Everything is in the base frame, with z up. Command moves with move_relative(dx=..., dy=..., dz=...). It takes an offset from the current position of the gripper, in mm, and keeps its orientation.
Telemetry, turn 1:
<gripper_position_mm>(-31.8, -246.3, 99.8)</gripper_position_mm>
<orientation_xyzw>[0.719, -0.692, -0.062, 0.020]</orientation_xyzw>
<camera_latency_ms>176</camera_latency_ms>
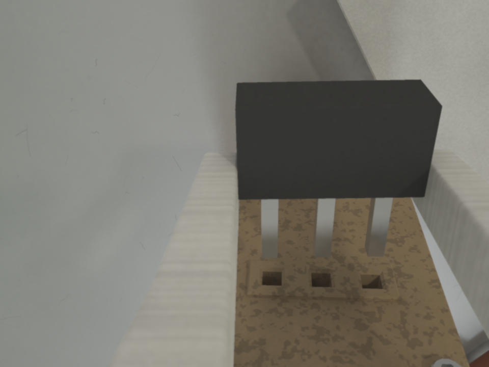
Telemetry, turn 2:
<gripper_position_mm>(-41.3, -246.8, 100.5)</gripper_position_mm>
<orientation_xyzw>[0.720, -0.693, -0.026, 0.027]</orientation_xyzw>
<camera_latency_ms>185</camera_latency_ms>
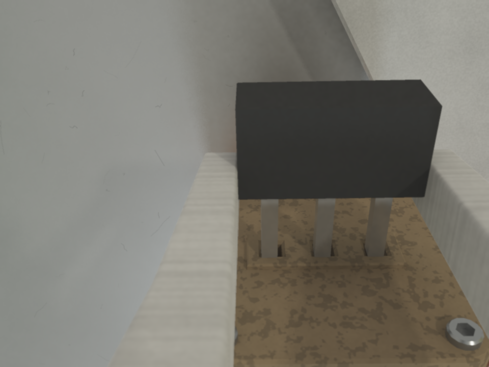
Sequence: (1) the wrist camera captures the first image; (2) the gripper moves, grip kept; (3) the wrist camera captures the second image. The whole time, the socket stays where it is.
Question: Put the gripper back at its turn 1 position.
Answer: move_relative(dx=9.5, dy=0.5, dz=-0.7)

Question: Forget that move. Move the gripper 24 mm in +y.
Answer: move_relative(dx=0.0, dy=24.0, dz=0.0)
